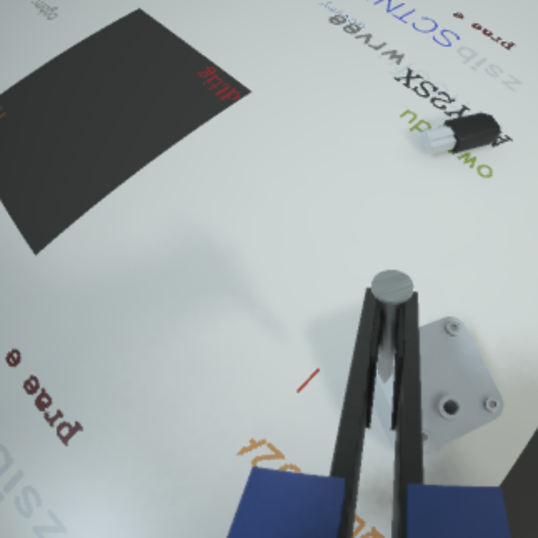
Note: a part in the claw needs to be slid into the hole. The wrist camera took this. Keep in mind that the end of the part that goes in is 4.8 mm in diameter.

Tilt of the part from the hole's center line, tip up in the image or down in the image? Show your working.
Tip at x=384, y=382
30 mm back along its center line: x=388, y=329
If it were straight, that would be at x=402, y=358
The difference has a component of 29.0 px up in the image
At about 3.42 px/mm, that's 29.0 / 3.42 = 8.5 mm
Its back end leans asin(8.5 / 30) = 16° that way, so its tip points down in the image
Answer: Down

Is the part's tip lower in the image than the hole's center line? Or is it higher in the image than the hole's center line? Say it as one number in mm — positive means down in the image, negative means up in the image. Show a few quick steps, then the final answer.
Tip at x=384, y=382, hole at x=450, y=406
Gap along the axis ≈ 9.0 mm
Pushed straight in, it lands at x=380, y=388
Its miss has a component of 15.9 px up in the image
Scale that way ≈ 2.77 px/mm
Offset = 15.9 / 2.77 = 5.7 mm
Answer: -5.7
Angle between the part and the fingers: 65°
